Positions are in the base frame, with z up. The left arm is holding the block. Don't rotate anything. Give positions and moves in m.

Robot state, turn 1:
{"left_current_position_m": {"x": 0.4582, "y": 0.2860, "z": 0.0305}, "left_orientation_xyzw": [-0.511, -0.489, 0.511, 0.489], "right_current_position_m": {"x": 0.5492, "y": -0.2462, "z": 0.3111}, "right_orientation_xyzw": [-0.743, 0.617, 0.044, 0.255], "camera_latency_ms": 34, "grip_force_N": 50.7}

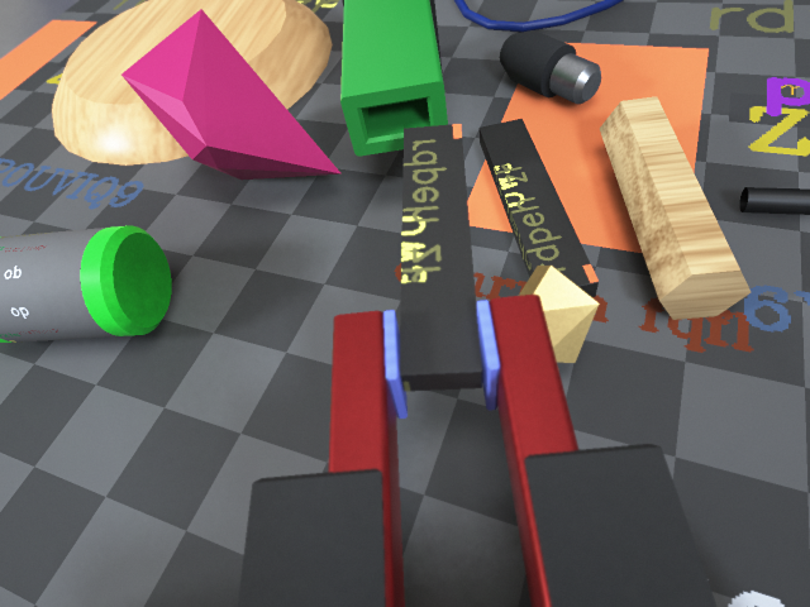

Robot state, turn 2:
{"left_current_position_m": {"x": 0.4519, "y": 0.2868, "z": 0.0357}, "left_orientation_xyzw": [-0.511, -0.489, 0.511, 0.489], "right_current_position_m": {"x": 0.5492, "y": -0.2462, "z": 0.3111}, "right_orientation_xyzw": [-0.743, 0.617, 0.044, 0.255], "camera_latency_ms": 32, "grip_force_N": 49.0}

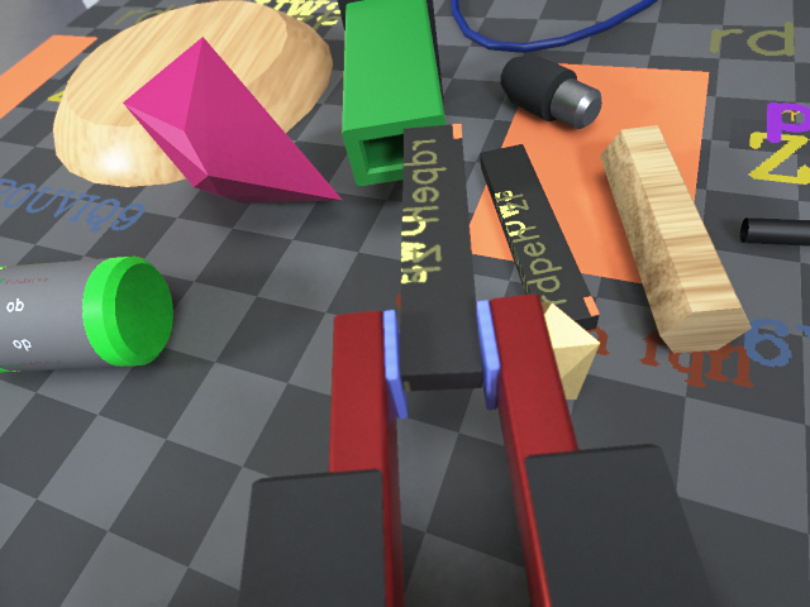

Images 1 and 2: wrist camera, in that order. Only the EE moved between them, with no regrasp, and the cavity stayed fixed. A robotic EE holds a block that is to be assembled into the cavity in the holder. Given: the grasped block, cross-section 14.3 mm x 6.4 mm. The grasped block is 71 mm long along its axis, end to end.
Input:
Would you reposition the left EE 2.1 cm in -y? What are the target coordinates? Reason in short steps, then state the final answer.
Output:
Now at {"x": 0.4519, "y": 0.2868, "z": 0.0357}
Move by {"x": 0.0000, "y": -0.0210, "z": 0.0000}
x: 0.4519 + 0.0000 = 0.4519
y: 0.2868 - 0.0210 = 0.2658
z: 0.0357 + 0.0000 = 0.0357
Answer: {"x": 0.4519, "y": 0.2658, "z": 0.0357}

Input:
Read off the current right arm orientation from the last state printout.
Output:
[-0.743, 0.617, 0.044, 0.255]
